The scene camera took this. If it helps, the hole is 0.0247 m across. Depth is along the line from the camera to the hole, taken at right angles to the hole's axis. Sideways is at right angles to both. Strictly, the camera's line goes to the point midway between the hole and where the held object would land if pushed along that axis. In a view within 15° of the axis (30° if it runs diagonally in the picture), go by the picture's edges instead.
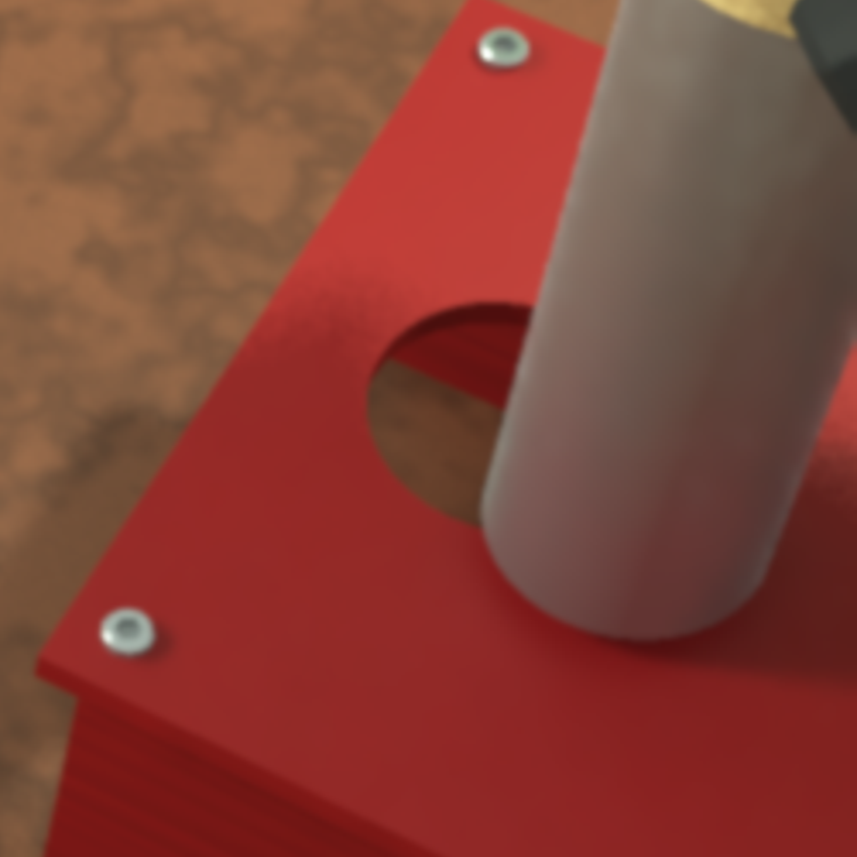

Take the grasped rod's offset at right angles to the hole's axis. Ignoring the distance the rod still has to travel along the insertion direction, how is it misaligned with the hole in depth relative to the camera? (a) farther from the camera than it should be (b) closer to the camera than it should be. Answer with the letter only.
b

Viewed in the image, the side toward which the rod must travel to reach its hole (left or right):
Left

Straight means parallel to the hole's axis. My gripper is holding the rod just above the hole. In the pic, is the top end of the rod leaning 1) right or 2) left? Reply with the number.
2
